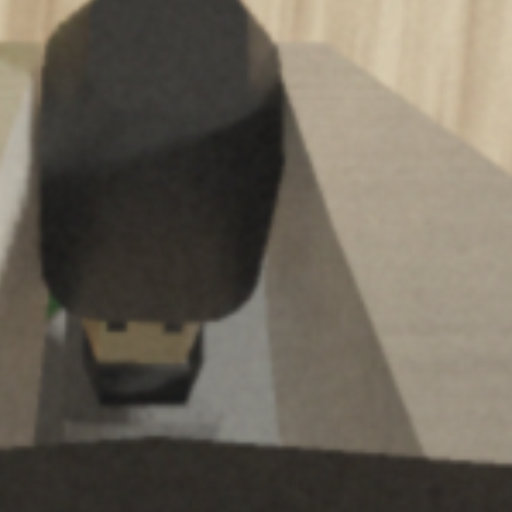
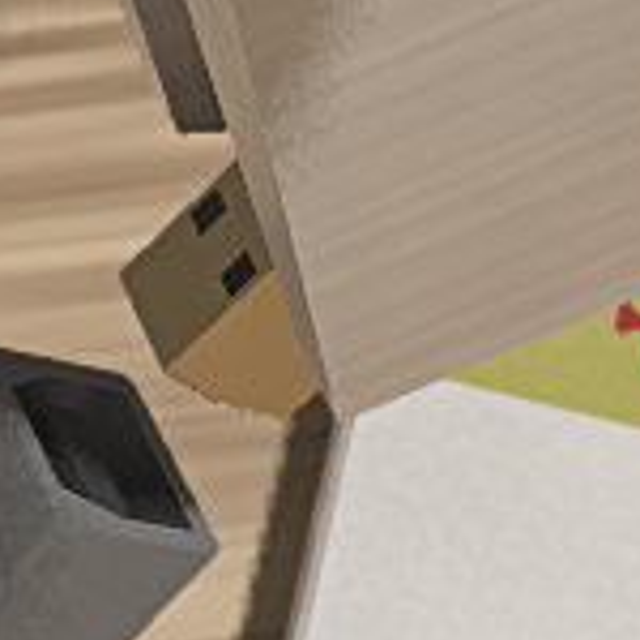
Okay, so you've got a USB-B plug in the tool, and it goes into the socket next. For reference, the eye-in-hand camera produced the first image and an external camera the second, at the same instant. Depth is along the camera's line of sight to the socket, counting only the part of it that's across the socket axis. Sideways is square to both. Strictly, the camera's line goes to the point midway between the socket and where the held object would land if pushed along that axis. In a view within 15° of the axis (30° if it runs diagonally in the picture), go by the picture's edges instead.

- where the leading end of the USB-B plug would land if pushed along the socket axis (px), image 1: [141, 353]

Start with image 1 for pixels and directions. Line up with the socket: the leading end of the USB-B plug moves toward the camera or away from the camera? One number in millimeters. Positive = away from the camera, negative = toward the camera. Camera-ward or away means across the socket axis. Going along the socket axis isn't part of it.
0.2

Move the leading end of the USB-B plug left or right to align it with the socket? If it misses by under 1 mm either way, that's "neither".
neither
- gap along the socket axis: 7.3 mm
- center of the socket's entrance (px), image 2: [97, 448]

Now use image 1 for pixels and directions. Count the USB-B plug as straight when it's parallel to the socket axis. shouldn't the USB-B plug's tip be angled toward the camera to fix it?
no

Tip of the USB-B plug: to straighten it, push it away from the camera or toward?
Away
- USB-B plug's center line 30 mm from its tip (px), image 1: [166, 66]
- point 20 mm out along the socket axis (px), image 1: [143, 226]
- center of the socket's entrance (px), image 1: [143, 350]
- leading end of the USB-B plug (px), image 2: [193, 339]
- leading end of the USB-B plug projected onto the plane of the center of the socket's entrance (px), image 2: [93, 445]
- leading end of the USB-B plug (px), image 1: [141, 311]
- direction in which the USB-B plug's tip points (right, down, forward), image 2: [-0.57, 0.59, 0.57]

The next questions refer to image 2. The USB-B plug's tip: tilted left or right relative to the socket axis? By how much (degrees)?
left, 3°

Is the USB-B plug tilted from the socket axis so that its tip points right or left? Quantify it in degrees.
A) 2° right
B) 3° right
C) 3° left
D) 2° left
C
